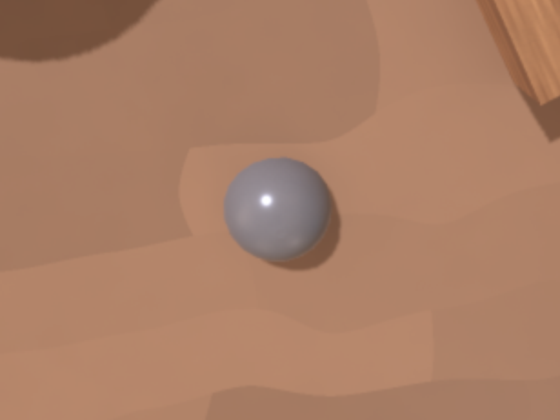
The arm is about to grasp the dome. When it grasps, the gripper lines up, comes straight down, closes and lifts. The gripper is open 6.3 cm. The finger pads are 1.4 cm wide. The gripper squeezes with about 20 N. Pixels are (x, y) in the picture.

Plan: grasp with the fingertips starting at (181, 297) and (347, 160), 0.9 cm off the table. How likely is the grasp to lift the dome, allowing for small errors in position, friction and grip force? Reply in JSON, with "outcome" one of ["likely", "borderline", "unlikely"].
{"outcome": "borderline"}
